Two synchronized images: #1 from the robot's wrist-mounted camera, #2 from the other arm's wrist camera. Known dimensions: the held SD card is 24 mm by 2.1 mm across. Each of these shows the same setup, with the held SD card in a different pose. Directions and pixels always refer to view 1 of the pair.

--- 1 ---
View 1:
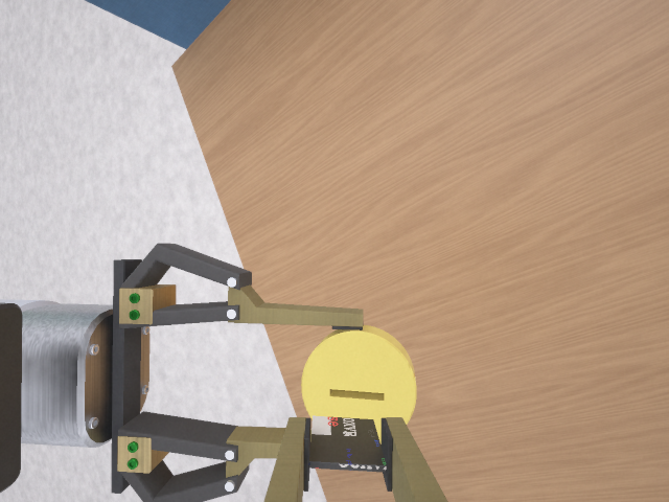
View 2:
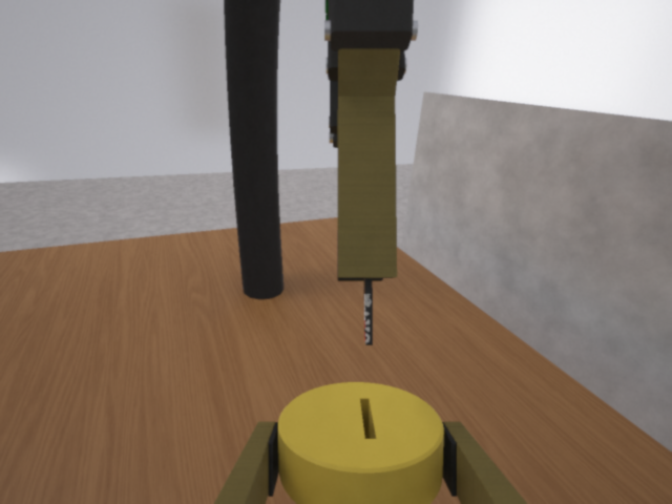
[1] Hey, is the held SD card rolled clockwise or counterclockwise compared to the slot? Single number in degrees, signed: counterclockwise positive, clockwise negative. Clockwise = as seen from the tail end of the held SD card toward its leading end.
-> -3

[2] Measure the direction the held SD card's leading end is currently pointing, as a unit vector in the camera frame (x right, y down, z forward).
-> [-0.03, -0.01, 1.00]

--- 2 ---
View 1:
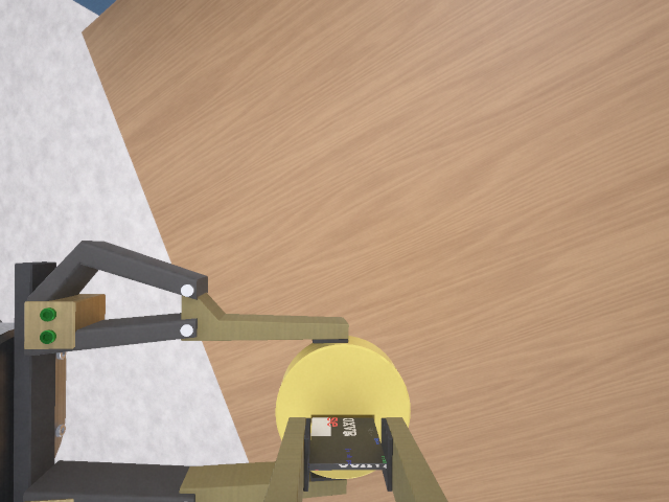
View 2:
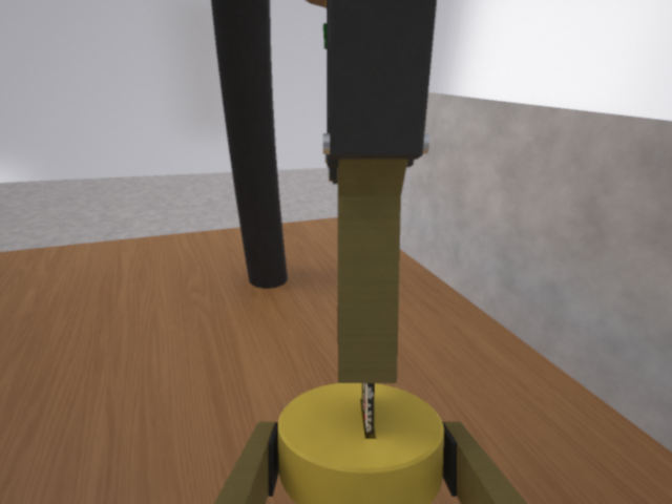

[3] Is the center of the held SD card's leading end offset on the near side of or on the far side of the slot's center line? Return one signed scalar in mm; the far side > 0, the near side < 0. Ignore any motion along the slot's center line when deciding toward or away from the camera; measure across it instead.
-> 0.0

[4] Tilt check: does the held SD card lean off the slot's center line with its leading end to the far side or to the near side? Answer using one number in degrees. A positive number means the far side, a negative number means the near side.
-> 0

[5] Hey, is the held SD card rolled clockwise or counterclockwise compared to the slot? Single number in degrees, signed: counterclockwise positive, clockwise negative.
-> 0

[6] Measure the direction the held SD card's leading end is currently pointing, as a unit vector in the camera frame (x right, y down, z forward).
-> [-0.03, -0.01, 1.00]

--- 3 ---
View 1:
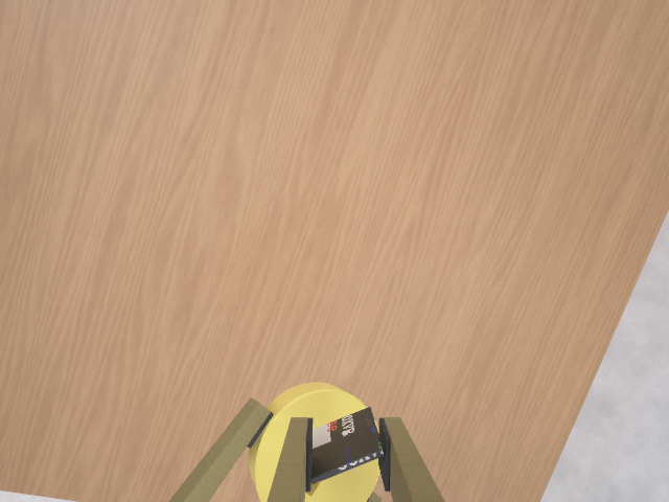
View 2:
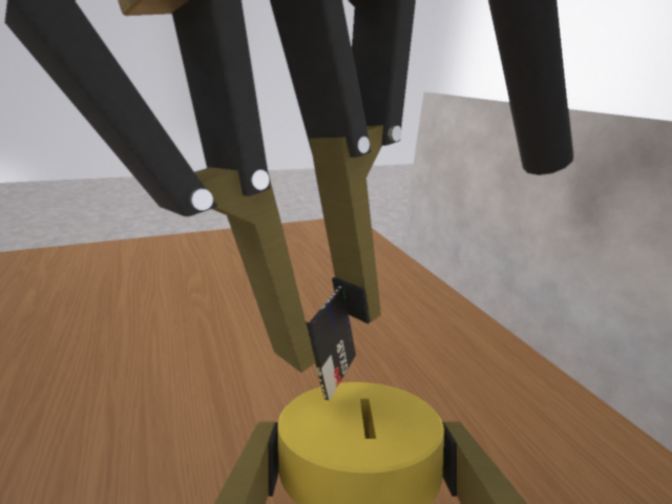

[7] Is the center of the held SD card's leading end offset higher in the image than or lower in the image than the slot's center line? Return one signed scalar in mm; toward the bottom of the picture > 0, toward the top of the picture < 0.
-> -18.1

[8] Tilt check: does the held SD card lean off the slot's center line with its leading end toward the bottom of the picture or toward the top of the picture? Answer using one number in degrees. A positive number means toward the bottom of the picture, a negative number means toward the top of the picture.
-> -9

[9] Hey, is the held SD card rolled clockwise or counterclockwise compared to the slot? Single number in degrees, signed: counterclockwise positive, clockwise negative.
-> -28

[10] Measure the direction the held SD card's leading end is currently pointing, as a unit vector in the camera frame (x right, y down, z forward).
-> [-0.03, -0.01, 1.00]

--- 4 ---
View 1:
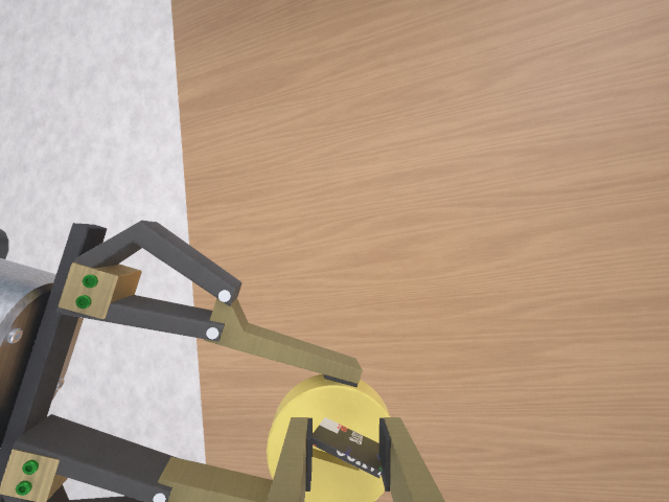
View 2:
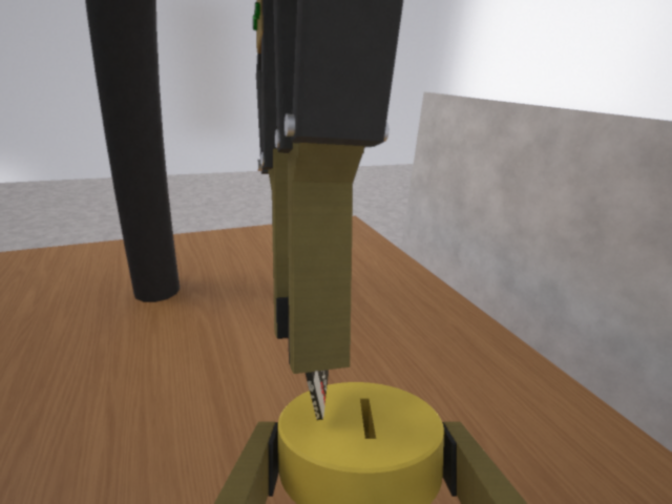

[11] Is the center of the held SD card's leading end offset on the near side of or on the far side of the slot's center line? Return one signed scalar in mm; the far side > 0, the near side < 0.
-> -12.0

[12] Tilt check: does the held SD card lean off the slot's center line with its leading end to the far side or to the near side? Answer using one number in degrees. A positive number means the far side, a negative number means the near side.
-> +15

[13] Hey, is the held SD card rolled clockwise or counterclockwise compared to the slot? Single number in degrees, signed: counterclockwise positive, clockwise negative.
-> -4

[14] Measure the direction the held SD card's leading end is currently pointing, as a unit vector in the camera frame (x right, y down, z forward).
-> [0.12, 0.24, 0.96]

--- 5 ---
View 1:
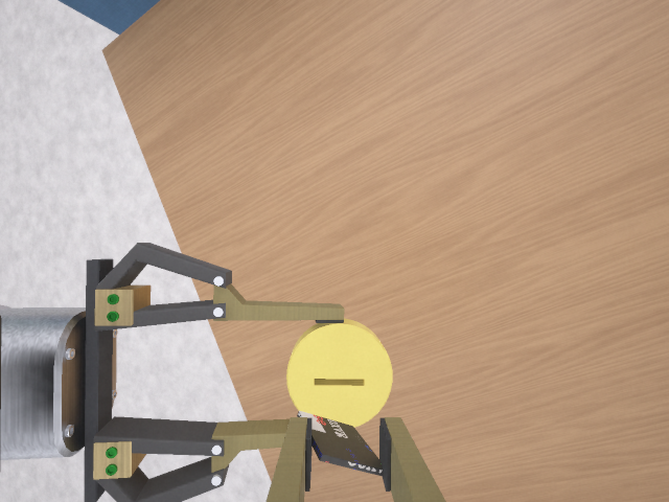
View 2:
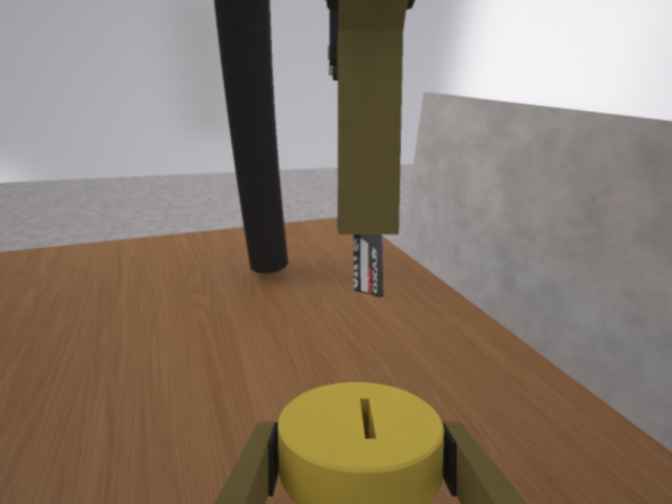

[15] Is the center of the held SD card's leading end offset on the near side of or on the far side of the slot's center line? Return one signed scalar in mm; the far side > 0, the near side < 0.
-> -0.5

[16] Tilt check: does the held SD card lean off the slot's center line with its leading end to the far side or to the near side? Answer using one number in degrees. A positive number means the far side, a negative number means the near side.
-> -1

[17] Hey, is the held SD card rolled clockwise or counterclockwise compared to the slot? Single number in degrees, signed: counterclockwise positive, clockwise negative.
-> -22

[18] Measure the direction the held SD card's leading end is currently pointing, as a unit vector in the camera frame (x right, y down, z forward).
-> [-0.31, -0.01, 0.95]
